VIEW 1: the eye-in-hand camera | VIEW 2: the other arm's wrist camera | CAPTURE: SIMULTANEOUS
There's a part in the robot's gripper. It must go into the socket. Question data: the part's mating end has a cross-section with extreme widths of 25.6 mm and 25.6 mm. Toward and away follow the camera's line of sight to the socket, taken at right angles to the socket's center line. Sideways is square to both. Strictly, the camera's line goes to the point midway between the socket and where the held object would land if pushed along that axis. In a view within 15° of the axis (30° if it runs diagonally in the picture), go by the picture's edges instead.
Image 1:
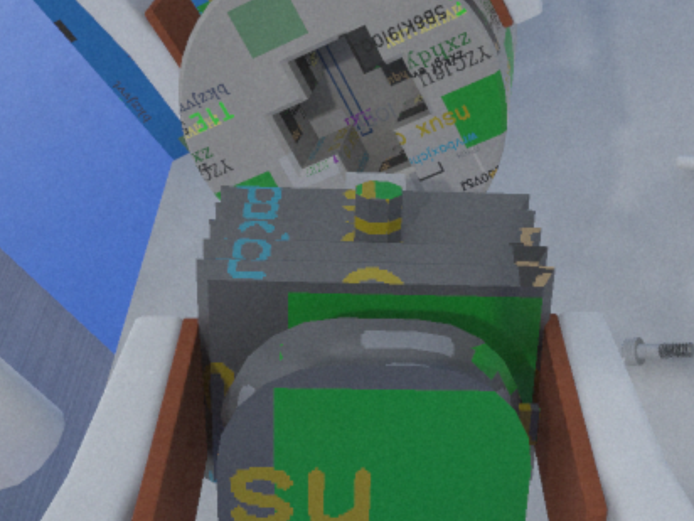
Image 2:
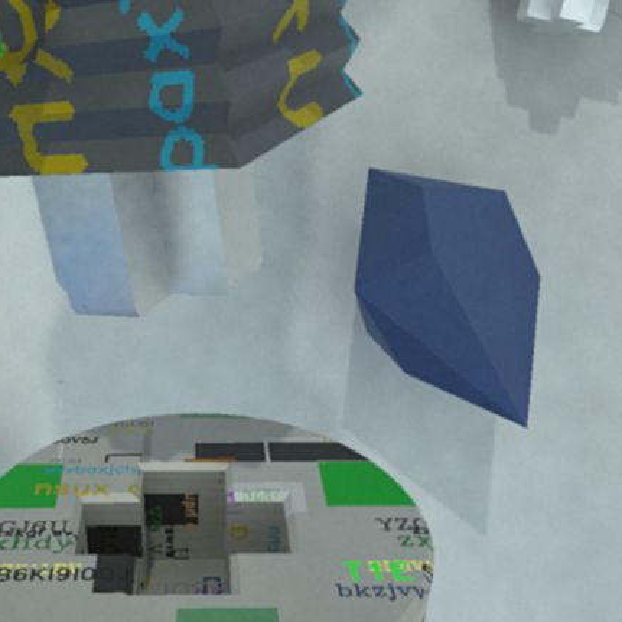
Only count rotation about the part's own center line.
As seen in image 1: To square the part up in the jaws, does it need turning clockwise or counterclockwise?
counterclockwise

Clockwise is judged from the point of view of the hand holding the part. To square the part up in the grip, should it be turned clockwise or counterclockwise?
counterclockwise

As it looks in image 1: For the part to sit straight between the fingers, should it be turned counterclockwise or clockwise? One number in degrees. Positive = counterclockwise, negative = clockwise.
2
